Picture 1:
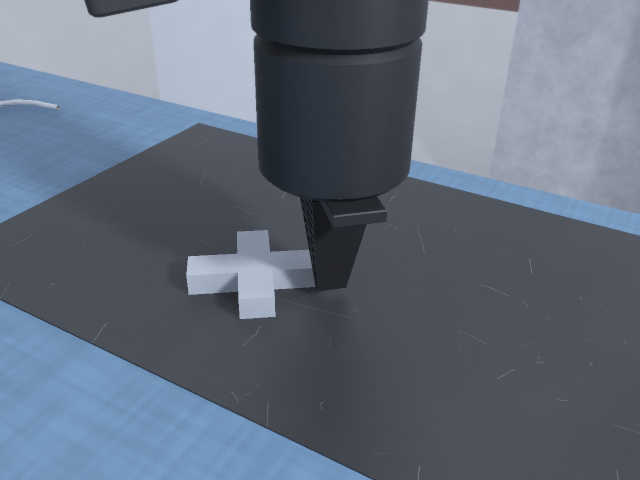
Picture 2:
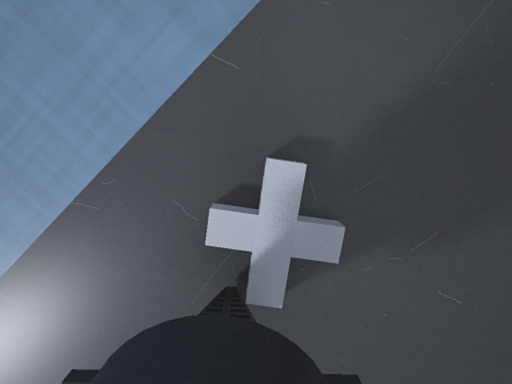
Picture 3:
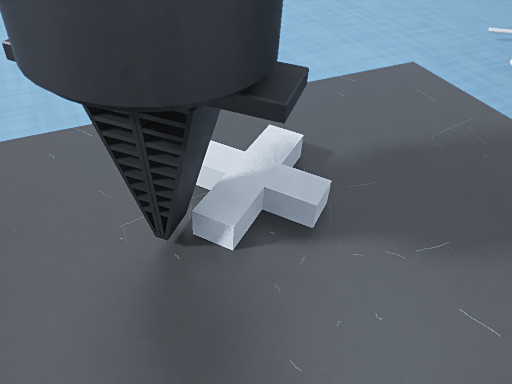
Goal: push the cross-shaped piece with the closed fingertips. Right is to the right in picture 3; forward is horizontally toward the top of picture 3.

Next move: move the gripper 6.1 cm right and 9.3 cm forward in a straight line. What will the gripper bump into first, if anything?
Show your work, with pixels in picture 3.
Path of the gripper's tip: [171, 224] to [304, 111]
Height above the table: 0.5 cm to 0.5 cm
After 1.5 cm, a finger hits the cross-shaped piece at [195, 206].
Answer: The cross-shaped piece
